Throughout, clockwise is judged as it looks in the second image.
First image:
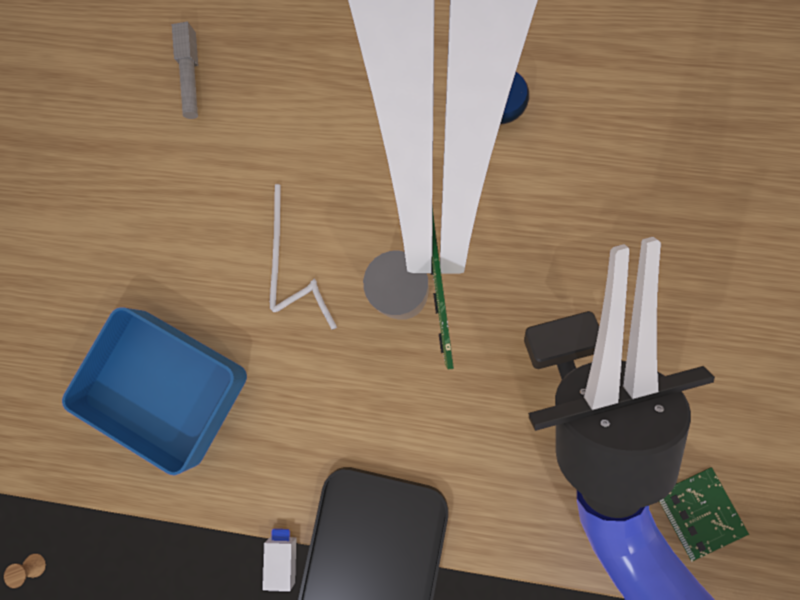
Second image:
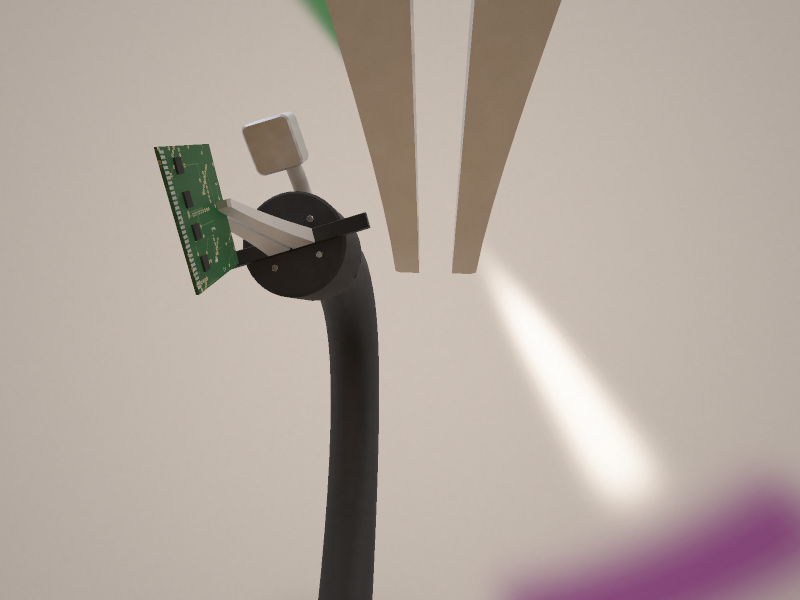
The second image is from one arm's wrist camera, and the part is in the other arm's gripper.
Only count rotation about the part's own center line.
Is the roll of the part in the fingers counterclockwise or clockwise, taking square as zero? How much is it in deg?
Clockwise, 9°
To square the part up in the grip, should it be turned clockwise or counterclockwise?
Counterclockwise
